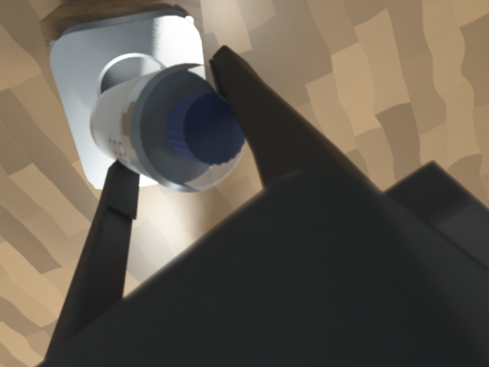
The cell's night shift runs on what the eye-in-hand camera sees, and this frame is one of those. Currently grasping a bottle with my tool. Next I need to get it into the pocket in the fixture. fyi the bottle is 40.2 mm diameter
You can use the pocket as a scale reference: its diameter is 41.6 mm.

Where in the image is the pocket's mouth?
(136, 90)
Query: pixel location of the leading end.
(128, 122)
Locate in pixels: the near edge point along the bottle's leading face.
(124, 87)
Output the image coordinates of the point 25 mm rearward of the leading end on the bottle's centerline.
(143, 123)
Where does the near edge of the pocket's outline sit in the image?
(137, 57)
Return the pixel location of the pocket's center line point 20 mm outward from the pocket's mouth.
(136, 106)
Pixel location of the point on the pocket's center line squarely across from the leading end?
(135, 113)
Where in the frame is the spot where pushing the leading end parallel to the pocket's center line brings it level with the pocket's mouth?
(129, 99)
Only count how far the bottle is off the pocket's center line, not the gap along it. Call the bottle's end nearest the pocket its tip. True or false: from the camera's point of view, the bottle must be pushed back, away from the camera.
False
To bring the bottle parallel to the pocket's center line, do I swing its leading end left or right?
Right
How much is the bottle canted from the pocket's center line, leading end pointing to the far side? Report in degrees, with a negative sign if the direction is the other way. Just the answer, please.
+28
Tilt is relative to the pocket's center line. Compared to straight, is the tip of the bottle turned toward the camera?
No
